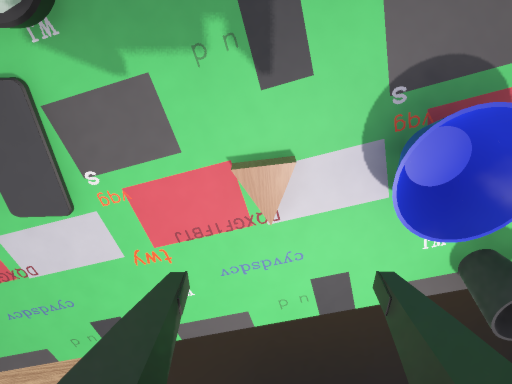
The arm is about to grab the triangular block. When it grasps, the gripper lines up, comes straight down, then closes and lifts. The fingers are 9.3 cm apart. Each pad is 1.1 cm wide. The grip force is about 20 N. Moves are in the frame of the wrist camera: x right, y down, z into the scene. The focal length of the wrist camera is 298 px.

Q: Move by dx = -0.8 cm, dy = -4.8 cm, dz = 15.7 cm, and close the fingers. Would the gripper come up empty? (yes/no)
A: no

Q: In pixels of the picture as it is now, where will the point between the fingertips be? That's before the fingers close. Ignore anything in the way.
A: (260, 187)

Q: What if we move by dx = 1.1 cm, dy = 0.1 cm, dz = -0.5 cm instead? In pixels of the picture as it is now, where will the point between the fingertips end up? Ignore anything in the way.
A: (303, 284)

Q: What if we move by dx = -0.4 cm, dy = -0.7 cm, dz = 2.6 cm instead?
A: (271, 254)

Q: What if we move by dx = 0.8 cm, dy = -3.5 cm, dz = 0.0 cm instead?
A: (296, 208)

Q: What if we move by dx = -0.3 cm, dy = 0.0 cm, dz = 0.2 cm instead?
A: (275, 278)

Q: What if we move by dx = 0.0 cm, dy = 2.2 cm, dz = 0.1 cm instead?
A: (280, 322)

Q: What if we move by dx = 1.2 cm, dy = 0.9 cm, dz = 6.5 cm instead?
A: (289, 264)

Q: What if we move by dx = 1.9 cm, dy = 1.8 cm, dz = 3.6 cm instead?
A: (306, 290)

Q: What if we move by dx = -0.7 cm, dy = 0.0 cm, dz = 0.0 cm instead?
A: (268, 279)
